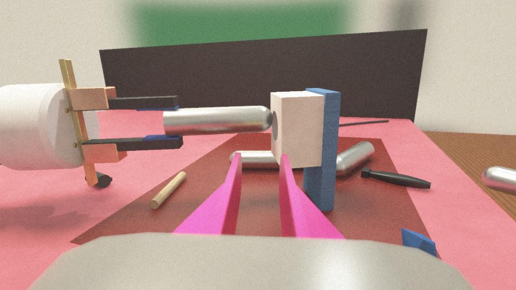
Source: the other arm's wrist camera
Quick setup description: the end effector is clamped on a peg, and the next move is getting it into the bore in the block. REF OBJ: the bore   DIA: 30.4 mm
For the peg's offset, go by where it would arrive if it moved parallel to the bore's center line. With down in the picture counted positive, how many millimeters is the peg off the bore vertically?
-7.6 mm
